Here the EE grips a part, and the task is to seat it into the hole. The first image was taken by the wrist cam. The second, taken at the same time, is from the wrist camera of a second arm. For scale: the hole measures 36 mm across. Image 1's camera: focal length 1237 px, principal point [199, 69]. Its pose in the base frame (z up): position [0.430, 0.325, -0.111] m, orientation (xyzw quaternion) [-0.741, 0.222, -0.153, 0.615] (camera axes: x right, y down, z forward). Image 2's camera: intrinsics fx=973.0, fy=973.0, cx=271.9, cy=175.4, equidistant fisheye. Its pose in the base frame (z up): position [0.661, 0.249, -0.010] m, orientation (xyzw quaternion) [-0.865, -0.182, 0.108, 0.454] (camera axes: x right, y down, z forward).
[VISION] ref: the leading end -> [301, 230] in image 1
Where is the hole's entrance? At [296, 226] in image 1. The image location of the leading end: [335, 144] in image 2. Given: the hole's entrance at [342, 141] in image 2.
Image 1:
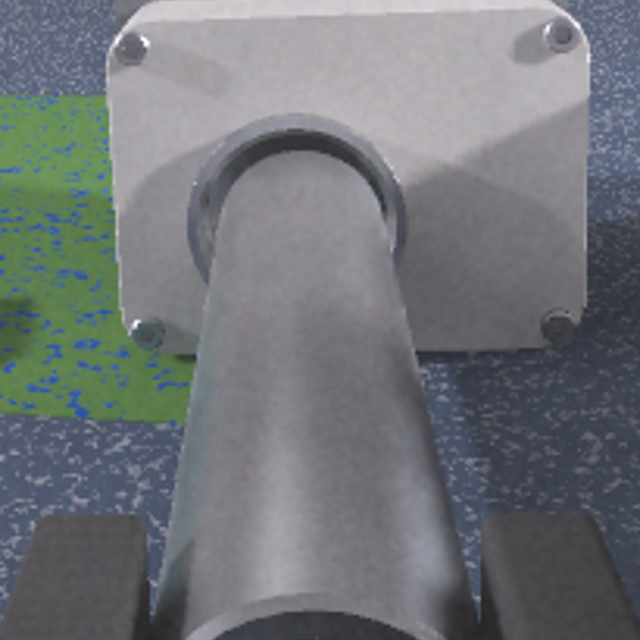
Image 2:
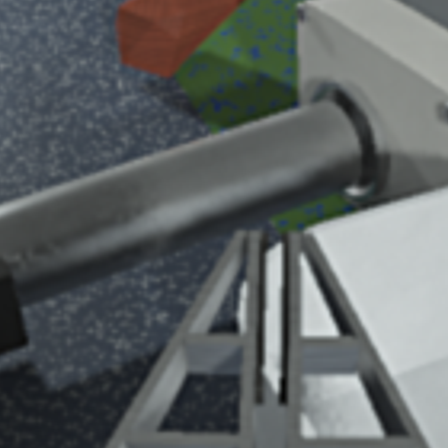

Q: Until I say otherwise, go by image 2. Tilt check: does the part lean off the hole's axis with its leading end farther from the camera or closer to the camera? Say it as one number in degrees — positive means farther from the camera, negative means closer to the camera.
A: 0

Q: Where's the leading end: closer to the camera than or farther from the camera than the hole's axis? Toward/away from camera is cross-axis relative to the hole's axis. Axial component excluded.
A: Closer
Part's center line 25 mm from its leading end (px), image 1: [302, 277]
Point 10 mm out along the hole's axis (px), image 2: [318, 149]
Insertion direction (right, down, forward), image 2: [0.86, -0.30, 0.41]
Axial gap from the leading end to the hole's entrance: 4 mm
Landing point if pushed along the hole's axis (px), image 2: [344, 141]
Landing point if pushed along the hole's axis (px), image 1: [300, 224]
